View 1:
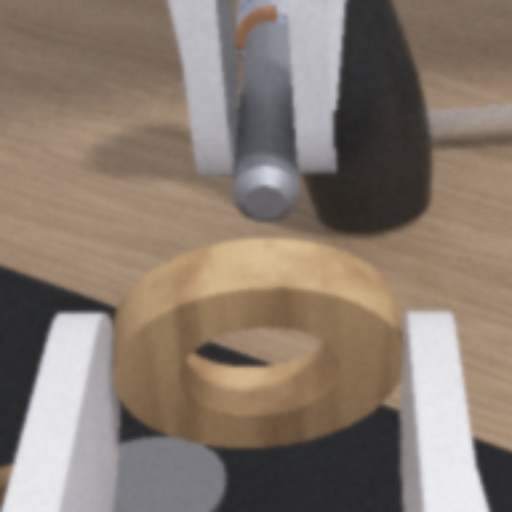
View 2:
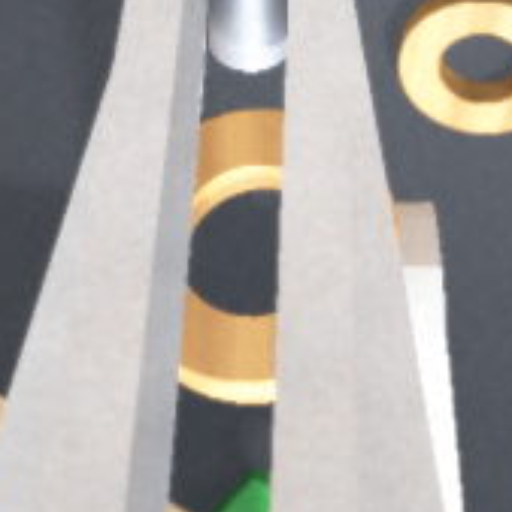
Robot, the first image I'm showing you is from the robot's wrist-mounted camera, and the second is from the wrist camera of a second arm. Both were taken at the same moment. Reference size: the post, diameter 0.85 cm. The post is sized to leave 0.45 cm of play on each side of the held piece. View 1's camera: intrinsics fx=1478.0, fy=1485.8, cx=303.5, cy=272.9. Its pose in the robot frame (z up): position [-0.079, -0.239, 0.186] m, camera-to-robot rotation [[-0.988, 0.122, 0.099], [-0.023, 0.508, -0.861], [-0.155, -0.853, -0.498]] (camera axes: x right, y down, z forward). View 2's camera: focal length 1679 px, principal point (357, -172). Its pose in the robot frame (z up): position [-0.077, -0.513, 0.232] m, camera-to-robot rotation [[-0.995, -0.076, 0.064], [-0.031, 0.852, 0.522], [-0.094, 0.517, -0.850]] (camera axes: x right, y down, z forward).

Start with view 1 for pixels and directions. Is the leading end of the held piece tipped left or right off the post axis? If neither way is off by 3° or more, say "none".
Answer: left

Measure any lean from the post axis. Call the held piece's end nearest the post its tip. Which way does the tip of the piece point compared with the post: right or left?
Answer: Left

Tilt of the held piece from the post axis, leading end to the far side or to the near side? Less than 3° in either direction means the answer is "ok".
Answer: near side

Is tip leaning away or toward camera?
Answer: toward

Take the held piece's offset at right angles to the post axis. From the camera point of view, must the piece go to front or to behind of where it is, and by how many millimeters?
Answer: To behind, 1.8 mm

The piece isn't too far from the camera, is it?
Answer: No, it isn't.
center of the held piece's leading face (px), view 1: (256, 324)
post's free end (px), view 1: (265, 202)
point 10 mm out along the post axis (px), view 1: (262, 248)
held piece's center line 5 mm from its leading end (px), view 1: (259, 362)
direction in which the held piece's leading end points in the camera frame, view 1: [-0.08, -0.80, 0.59]
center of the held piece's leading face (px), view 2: (254, 239)
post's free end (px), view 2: (251, 51)
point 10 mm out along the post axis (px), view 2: (253, 119)
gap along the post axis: 27.2 mm
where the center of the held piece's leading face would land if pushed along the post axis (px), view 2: (250, 64)
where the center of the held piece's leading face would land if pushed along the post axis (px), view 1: (263, 190)
